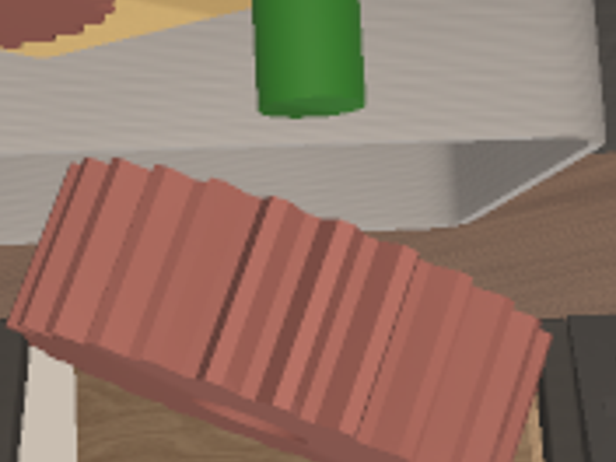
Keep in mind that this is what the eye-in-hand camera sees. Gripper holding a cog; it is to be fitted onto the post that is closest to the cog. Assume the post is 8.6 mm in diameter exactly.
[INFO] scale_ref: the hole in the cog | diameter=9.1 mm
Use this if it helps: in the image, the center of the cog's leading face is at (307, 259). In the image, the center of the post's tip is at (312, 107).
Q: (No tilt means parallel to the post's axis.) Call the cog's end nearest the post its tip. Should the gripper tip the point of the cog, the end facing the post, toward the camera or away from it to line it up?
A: Toward the camera

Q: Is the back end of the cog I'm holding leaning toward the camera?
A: Yes.

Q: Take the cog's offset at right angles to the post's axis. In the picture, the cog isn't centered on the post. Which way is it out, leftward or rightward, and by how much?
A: Leftward, 1 mm

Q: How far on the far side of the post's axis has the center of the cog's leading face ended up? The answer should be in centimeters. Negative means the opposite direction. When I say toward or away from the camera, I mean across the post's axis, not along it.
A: -0.9

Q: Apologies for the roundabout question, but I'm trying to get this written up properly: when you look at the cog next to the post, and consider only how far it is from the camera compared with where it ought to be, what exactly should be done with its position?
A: Move it farther from the camera

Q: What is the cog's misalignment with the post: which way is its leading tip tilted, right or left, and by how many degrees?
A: Right, 23 degrees

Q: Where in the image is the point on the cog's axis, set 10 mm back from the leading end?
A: (260, 389)

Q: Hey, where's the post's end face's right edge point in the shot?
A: (366, 104)

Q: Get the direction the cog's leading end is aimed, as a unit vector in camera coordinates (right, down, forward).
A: [0.34, -0.91, 0.23]

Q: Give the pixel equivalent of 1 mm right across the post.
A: 12.7

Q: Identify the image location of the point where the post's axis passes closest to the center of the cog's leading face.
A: (321, 270)

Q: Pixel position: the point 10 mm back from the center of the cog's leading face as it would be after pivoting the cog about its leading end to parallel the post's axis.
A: (315, 397)

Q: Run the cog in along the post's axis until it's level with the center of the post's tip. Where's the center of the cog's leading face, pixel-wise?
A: (297, 86)

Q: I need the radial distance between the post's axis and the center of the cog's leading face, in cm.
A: 0.9 cm
